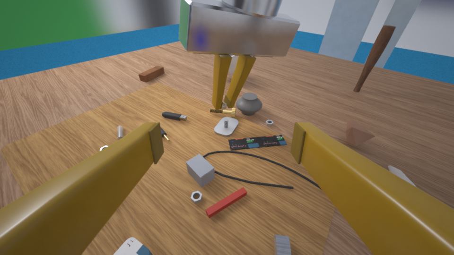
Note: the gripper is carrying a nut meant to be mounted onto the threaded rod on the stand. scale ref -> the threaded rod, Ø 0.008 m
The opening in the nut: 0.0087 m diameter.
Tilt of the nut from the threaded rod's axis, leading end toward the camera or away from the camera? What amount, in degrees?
Can't tell exactly from this view: probably between 9° toward and 29° away. A closer look or another angle would help.
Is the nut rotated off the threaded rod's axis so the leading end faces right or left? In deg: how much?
Can't tell exactly from this view: somewhere between 33° left and 6° right. A closer look or another angle would help.
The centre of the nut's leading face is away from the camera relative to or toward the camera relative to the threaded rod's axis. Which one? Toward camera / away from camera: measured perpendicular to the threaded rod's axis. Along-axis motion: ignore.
away
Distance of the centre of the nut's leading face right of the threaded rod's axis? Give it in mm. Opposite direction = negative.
-7.1
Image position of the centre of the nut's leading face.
(222, 107)
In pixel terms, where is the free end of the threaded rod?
(226, 119)
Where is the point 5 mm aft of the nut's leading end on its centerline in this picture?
(222, 105)
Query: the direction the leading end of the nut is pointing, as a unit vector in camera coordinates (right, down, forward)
[-0.23, 0.72, 0.66]
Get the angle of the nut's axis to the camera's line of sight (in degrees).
54°
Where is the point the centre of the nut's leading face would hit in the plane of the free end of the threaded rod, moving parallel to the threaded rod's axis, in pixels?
(222, 116)
